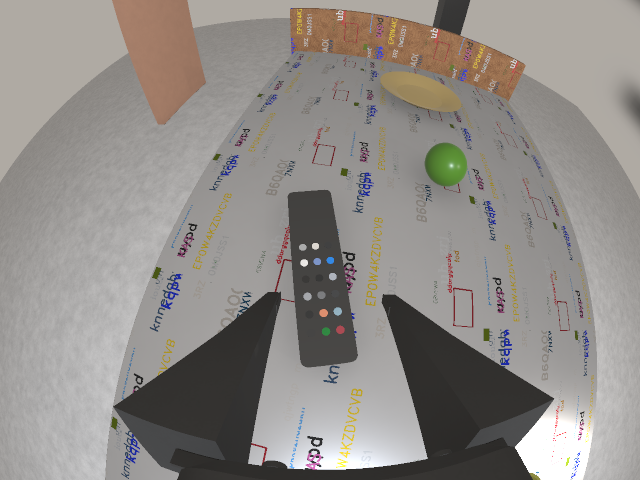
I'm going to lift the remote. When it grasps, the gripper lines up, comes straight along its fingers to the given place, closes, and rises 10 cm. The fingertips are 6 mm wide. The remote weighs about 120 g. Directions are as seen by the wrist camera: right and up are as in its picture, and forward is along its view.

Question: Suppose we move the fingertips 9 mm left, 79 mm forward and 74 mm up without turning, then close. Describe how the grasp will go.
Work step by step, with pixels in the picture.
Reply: Open fingertips: (284, 194) and (351, 197)
Their height above the table: 51 mm
Way in: clear.
Between the pads: nothing. They close 43 mm to the side of it.
Answer: The fingers miss it, and close on air.

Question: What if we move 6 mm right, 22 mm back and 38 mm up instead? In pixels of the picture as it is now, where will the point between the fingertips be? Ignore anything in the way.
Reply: (347, 231)

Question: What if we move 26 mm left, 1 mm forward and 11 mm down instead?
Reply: (288, 314)
